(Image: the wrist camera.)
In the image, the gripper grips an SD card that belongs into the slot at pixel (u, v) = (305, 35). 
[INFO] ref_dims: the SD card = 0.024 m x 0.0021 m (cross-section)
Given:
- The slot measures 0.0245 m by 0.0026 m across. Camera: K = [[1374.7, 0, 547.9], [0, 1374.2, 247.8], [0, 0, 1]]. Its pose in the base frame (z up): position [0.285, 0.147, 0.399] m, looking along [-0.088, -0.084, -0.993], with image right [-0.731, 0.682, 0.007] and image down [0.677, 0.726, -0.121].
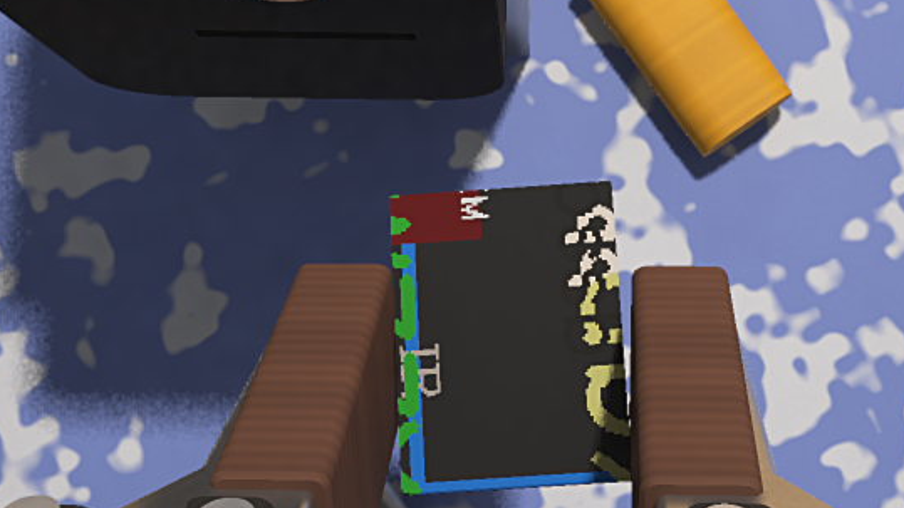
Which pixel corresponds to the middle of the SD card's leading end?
(500, 190)
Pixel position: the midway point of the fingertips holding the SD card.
(513, 344)
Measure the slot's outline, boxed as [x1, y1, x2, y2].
[193, 30, 416, 39]
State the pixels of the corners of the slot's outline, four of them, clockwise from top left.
(193, 30), (414, 33), (416, 39), (199, 36)
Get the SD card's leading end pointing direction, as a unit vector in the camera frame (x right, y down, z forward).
[-0.06, -0.98, 0.20]
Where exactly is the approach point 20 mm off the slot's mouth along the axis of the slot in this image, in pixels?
(299, 211)
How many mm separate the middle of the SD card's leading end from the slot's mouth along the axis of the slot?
18 mm
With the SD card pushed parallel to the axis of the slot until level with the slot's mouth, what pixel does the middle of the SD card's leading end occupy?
(503, 31)
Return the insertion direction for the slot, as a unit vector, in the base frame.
[-0.69, -0.72, 0.00]
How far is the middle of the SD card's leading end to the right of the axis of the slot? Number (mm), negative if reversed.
+22
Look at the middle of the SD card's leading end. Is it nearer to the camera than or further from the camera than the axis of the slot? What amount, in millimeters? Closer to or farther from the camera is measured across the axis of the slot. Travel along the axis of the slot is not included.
nearer, 5 mm
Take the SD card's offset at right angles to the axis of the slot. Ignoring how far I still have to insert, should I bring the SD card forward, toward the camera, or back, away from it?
I should bring it back.
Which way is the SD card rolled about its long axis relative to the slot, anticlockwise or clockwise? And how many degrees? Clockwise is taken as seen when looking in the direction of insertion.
anticlockwise, 2.6°
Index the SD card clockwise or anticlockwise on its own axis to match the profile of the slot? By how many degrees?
clockwise, 2.6°
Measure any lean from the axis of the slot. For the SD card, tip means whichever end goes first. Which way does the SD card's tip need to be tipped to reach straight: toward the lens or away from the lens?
Toward the lens, by 4.9°.
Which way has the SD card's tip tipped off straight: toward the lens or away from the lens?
Away from the lens, by 4.9°.
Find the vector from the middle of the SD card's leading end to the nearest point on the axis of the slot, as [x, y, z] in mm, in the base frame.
[16.0, -15.4, -2.7]
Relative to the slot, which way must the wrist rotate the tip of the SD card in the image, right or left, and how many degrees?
Right, 3.8 degrees
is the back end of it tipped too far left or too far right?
right
